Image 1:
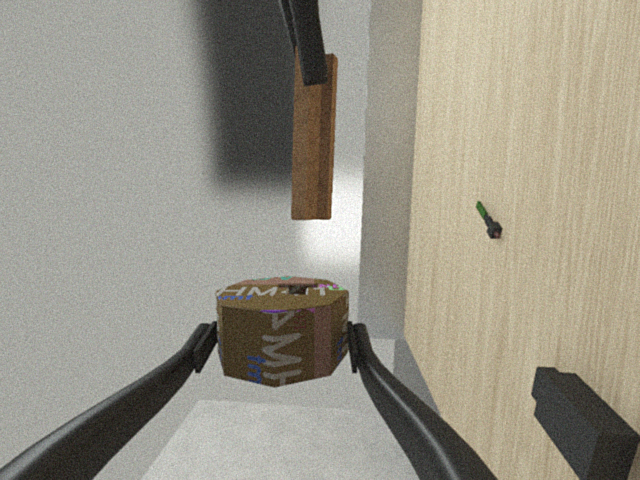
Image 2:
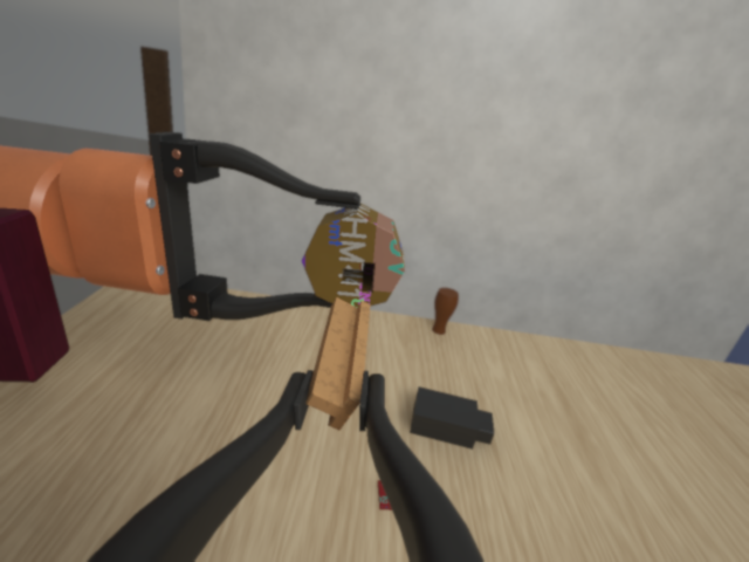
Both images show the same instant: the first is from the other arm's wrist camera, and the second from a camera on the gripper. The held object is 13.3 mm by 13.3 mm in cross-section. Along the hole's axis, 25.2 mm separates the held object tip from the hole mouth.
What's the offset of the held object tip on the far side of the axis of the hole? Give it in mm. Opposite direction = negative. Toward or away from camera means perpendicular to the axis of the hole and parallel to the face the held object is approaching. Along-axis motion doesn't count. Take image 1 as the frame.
-2
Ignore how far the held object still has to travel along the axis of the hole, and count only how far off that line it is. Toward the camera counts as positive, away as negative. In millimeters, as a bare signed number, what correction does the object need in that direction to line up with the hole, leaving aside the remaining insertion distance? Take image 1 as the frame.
-2
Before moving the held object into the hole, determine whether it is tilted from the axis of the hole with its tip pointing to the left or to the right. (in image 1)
left
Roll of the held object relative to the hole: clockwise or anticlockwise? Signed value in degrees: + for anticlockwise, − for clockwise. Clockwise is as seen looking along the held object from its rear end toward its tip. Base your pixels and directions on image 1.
-25
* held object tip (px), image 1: x=306, y=219
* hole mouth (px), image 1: x=297, y=288
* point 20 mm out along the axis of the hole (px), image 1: x=297, y=234
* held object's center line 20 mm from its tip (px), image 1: x=308, y=162
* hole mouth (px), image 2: x=357, y=277
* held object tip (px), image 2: x=348, y=309
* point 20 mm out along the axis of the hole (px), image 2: x=353, y=295
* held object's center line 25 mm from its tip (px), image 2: x=341, y=344
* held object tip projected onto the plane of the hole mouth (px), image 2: x=353, y=283
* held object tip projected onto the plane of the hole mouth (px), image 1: x=307, y=289
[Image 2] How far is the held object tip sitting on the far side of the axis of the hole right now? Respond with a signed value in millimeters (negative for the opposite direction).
4
